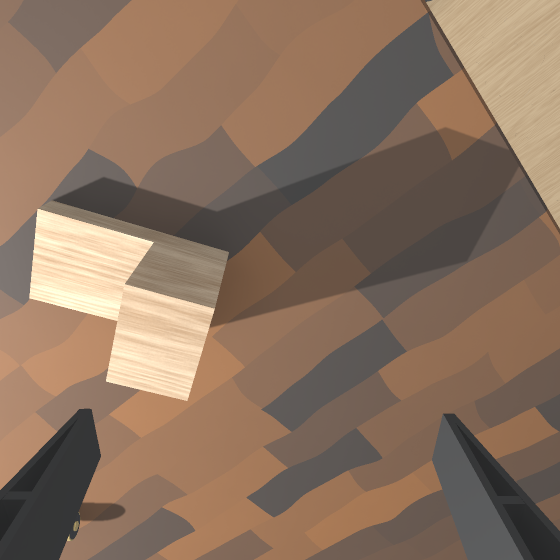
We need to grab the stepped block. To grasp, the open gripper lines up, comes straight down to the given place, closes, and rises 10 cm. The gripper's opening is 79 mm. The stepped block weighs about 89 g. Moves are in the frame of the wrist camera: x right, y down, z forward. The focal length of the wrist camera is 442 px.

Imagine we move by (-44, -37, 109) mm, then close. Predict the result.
It's held firmly, and lifts cleanly.

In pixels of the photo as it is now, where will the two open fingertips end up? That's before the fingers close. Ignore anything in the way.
(100, 276) and (265, 279)

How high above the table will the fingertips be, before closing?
24 mm

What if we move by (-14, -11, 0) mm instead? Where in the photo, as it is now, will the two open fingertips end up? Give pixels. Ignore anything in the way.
(37, 383) and (378, 388)

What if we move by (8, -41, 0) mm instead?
(133, 254) and (473, 261)

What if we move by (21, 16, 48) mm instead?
(216, 430) and (447, 433)

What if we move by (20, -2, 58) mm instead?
(218, 373) and (435, 376)

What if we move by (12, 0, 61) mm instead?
(198, 375) and (412, 378)
